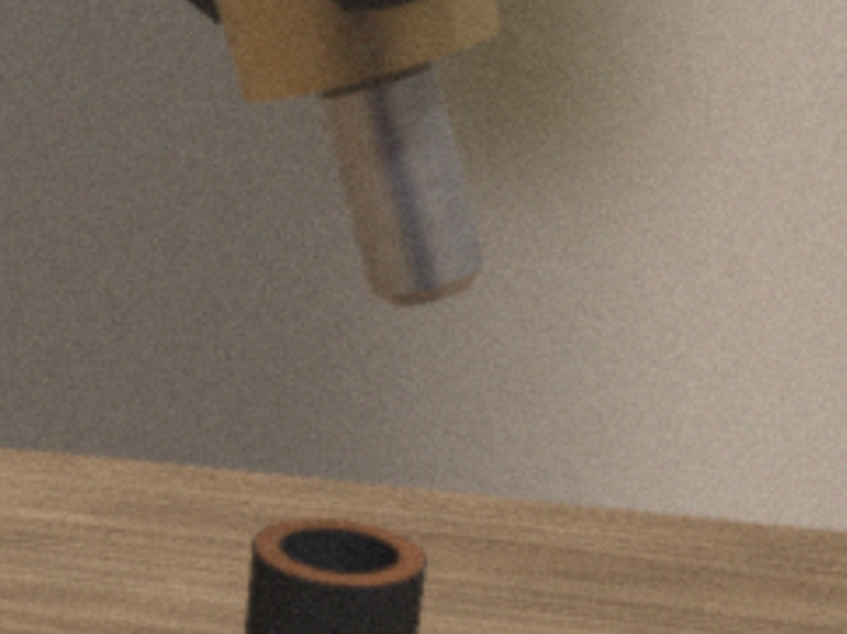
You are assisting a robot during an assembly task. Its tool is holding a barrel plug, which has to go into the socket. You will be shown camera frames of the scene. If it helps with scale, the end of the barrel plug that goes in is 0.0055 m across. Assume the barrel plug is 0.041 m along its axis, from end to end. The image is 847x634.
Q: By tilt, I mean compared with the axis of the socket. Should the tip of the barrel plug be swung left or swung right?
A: It should be swung left.
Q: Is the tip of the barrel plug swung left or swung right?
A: It's swung right.
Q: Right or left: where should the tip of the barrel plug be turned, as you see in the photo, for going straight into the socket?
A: left
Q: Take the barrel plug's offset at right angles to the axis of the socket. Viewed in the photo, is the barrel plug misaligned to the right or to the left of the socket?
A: Right
